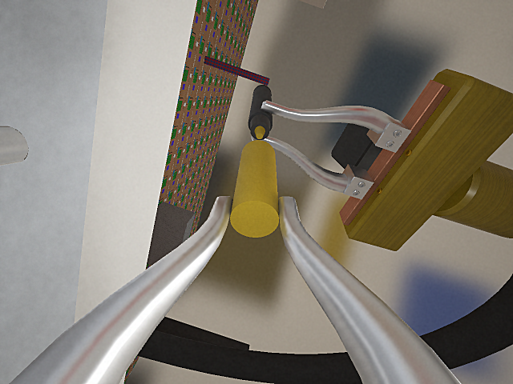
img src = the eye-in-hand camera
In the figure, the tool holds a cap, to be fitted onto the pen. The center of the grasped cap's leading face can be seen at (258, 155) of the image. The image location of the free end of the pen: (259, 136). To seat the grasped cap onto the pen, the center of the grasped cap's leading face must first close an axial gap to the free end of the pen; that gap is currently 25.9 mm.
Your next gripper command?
It's lined up and straight, so slide it straight on.
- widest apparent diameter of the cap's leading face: 34 px
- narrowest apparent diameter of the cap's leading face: 30 px
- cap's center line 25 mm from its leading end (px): (256, 180)
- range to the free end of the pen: 16.0 cm
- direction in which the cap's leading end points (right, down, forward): [0.03, -0.58, 0.81]
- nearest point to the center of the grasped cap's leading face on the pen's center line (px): (258, 155)
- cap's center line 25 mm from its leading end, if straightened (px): (256, 180)
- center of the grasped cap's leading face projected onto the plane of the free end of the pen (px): (259, 136)
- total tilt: 0.2°
